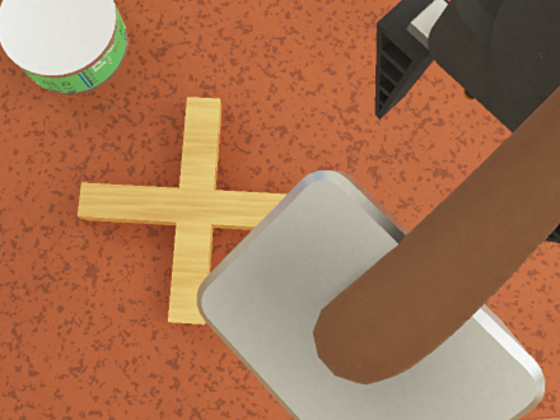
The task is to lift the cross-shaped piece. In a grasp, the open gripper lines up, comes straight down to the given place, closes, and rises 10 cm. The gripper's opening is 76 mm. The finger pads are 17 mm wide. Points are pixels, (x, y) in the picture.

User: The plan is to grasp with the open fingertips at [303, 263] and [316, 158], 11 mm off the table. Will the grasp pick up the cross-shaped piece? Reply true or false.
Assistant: true
